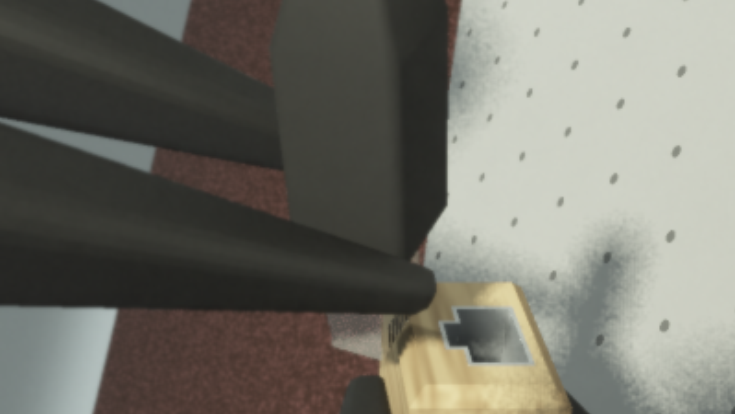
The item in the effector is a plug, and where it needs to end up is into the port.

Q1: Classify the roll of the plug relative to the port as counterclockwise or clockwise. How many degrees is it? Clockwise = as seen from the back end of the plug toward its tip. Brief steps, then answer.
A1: Across its tip, its midline runs from (344, 316) to (410, 333)
Matched to the port, that would run from (341, 327) to (412, 321)
So it's rolled about 29° clockwise
Answer: Clockwise, 29°
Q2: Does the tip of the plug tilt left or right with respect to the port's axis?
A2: Right
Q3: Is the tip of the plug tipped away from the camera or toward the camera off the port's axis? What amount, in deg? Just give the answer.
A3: Away, 9°
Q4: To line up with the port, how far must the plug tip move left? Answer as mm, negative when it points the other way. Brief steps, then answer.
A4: Tip at (377, 324), port at (491, 335)
Gap along the axis ≈ 1.2 mm
Pushed straight in, it lands at (376, 332)
Its miss has a component of 114.5 px left
Scale that way ≈ 8.17 px/mm
Offset = 114.5 / 8.17 = 14.0 mm
Answer: -14.0
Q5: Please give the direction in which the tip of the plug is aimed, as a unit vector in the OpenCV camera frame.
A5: [0.11, 0.77, 0.63]
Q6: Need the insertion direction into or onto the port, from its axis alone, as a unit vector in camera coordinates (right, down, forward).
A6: [0.00, 0.86, 0.52]
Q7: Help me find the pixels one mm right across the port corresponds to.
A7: 8.3
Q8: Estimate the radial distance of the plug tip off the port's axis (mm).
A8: 14.2 mm
